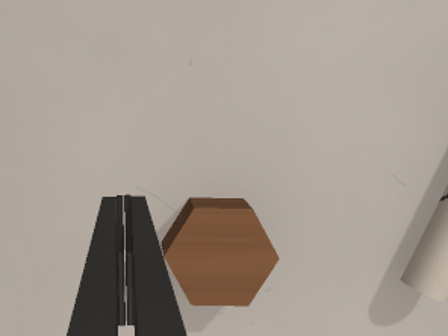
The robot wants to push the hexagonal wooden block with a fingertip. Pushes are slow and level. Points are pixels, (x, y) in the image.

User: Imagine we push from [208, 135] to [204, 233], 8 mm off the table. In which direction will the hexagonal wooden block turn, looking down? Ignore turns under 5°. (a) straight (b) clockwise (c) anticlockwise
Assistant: c
